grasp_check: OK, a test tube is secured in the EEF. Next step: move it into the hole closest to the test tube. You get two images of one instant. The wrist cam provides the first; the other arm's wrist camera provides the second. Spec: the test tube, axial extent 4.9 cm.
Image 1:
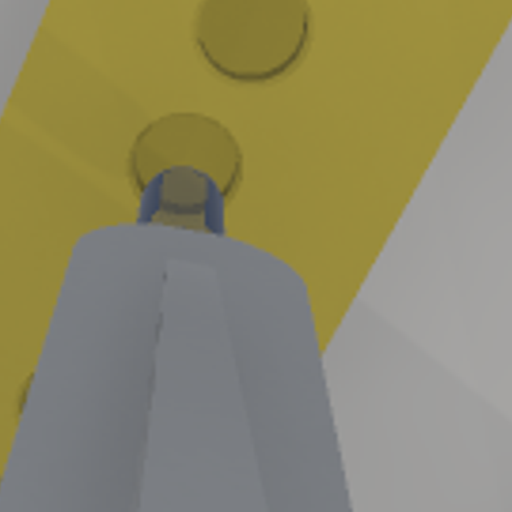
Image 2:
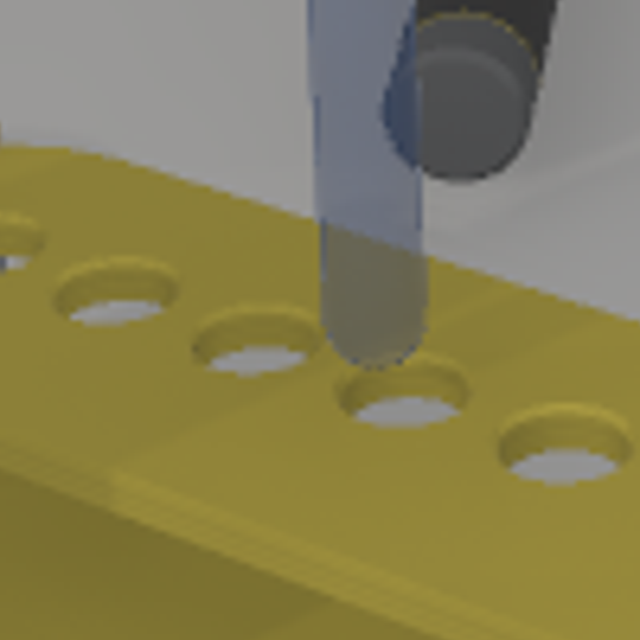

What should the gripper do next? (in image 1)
Move the test tube 2.3 mm towards the camera. Then push it straight in.
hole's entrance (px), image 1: (185, 168)
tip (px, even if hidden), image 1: (182, 196)
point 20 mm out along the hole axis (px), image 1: (180, 233)
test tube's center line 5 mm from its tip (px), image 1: (181, 212)
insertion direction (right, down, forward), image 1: [0.10, -0.35, 0.93]
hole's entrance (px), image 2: (405, 388)
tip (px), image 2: (377, 361)
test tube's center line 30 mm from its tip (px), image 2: (361, 17)
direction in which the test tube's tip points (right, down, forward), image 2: [-0.01, 0.90, 0.44]
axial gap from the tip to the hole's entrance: 2.2 mm
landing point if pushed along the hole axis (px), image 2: (378, 384)
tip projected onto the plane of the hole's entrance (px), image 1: (183, 189)

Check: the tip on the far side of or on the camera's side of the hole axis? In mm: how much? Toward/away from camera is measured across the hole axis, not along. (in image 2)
far side, 0.7 mm

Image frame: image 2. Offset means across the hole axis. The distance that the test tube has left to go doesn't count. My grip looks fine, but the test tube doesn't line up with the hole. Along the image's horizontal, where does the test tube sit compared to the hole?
To the left of it.
